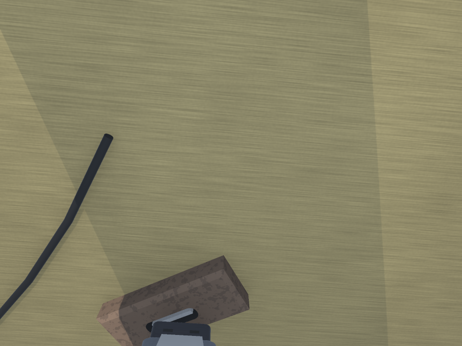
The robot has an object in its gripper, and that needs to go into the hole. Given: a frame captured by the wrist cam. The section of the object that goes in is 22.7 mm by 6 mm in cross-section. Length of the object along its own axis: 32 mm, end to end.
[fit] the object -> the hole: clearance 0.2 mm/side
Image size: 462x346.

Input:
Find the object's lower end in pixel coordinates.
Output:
[181, 327]
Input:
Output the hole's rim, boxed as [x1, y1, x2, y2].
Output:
[146, 308, 197, 333]
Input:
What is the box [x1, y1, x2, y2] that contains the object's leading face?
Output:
[153, 320, 210, 334]
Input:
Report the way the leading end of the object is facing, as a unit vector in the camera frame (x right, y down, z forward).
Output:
[-0.03, -0.39, 0.92]
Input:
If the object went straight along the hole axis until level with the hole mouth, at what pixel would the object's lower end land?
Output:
[182, 320]
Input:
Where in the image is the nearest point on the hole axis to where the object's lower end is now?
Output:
[170, 327]
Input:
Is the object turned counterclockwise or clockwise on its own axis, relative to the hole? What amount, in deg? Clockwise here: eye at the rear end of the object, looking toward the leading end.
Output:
33° clockwise
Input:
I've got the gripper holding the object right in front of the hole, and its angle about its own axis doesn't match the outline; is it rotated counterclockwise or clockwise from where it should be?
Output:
It's rotated 33° clockwise from where it should be.
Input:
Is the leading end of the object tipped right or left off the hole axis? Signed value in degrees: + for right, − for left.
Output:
-1
